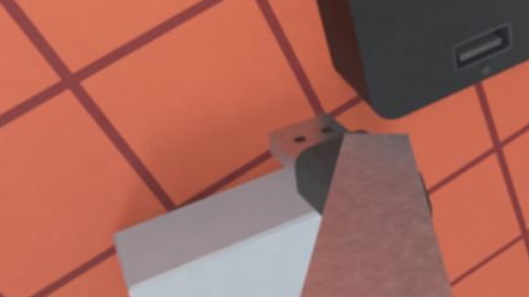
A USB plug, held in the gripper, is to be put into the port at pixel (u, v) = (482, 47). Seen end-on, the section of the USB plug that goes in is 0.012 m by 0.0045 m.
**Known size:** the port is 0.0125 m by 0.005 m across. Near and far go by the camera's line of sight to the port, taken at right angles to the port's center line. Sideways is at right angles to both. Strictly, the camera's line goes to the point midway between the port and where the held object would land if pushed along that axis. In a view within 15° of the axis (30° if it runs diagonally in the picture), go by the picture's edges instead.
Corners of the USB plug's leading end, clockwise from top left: (267, 131), (326, 111), (328, 132), (269, 153)
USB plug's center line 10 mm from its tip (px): (326, 156)
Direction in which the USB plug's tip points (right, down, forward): [-0.55, -0.42, 0.72]
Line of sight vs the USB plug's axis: 39 degrees
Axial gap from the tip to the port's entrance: 2.8 mm
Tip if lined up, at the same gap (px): (490, 52)
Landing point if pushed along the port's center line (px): (293, 125)

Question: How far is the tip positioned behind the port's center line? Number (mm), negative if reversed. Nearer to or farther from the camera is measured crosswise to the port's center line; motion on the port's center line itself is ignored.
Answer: -20.9

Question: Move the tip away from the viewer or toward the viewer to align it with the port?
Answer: Away

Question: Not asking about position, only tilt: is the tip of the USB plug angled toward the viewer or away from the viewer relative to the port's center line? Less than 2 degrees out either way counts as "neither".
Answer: Toward

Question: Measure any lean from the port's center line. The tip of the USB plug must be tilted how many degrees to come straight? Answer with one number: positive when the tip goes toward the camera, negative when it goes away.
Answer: -3°

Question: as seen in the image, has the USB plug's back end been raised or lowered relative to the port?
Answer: it's been raised.

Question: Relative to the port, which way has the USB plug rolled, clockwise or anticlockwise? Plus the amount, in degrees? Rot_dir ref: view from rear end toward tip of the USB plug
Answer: Clockwise, 11 degrees

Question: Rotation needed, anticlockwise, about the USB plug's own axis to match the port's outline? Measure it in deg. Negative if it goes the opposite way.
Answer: 11
